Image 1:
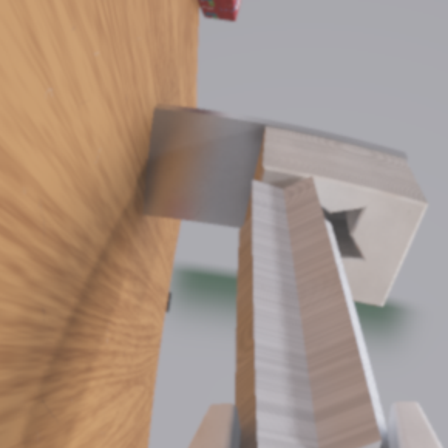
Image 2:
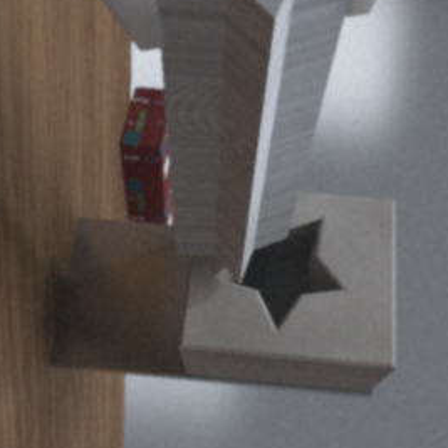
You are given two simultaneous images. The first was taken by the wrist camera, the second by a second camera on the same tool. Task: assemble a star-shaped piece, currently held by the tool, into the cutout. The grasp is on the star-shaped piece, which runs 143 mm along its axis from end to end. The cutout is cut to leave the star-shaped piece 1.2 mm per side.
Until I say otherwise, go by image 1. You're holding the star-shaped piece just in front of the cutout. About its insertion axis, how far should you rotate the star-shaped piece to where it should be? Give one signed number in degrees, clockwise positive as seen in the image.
+15°

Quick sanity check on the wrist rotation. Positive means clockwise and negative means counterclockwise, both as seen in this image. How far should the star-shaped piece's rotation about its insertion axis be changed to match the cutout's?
15°

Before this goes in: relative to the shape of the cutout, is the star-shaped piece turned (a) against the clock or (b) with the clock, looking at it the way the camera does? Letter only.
a

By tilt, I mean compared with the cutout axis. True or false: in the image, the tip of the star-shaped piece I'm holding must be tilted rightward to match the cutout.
True

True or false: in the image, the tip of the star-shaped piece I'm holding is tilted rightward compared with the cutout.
False

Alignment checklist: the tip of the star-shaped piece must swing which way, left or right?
right

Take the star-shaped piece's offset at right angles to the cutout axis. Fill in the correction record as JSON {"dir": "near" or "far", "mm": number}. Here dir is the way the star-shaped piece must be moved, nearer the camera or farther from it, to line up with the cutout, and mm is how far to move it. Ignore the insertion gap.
{"dir": "far", "mm": 15.6}

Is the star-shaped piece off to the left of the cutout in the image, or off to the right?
It's off to the left.

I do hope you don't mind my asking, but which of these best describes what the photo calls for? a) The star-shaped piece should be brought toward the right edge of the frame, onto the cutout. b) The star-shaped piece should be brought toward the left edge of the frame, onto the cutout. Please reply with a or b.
a

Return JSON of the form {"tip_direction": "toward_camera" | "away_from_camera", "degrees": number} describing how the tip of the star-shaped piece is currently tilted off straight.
{"tip_direction": "away_from_camera", "degrees": 3}

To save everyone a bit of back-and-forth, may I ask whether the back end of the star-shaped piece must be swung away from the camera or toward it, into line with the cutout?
Away
